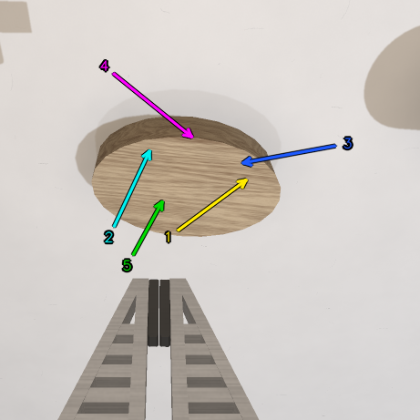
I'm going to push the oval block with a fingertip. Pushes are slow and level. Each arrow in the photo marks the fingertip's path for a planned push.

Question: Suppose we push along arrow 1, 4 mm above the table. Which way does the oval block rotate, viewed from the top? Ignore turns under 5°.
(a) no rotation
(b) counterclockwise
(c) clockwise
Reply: b
